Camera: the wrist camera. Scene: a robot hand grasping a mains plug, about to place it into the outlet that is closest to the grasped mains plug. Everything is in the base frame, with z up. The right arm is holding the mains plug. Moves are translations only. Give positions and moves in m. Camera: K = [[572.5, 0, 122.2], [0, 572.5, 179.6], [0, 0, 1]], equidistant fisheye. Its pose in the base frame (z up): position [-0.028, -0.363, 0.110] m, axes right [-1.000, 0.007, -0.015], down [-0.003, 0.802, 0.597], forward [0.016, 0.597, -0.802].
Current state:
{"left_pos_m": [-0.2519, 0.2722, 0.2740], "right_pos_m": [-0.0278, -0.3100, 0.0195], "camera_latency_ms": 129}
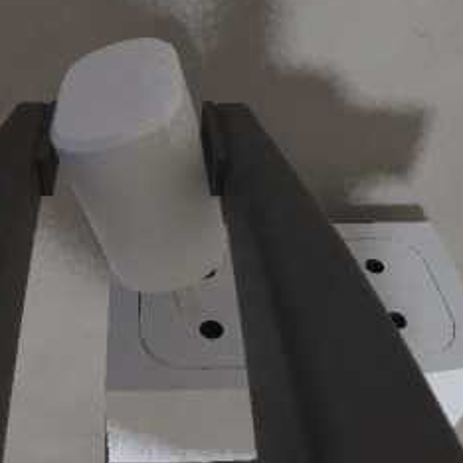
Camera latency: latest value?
129 ms
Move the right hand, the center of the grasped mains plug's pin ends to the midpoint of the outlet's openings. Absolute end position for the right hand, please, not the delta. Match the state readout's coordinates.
[-0.0338, -0.2982, 0.0146]
